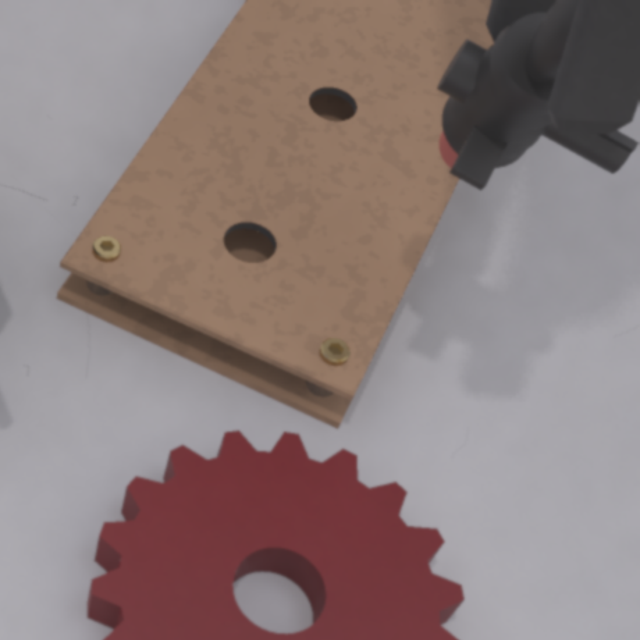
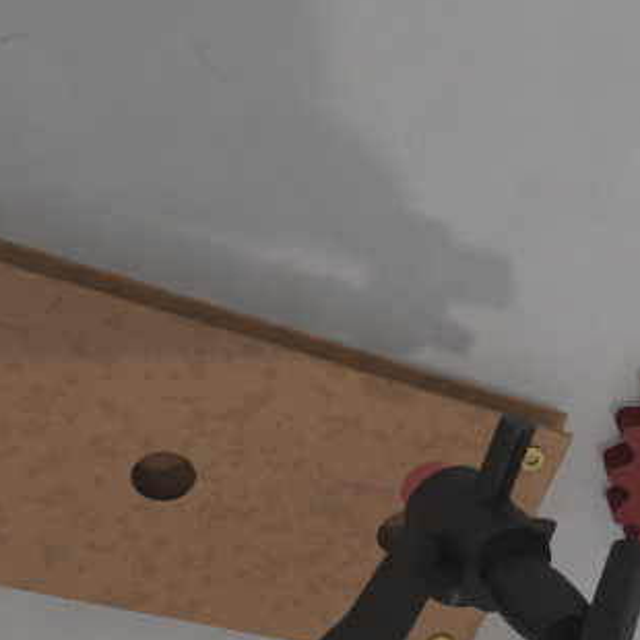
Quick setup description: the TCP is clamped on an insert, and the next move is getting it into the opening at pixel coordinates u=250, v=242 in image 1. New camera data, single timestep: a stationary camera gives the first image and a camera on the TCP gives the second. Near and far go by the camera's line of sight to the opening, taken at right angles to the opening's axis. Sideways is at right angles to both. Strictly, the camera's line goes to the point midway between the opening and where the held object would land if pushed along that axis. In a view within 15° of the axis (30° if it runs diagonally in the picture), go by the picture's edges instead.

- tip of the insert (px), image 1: x=464, y=149
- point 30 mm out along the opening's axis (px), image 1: x=289, y=104
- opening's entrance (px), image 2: x=404, y=534
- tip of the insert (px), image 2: x=426, y=484
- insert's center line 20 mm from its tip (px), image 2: x=485, y=545
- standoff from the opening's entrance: 28.6 mm
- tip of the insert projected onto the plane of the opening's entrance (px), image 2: x=424, y=399
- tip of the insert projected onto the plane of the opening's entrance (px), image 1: x=405, y=276
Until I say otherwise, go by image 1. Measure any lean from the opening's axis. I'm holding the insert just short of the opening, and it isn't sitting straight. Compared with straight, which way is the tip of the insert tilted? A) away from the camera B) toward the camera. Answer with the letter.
A
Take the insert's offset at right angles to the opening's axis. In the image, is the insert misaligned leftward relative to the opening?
No
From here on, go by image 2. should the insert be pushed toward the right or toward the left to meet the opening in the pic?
toward the left
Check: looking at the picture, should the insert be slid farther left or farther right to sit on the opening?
Farther left
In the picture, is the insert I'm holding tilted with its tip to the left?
Yes
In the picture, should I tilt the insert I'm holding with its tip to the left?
No
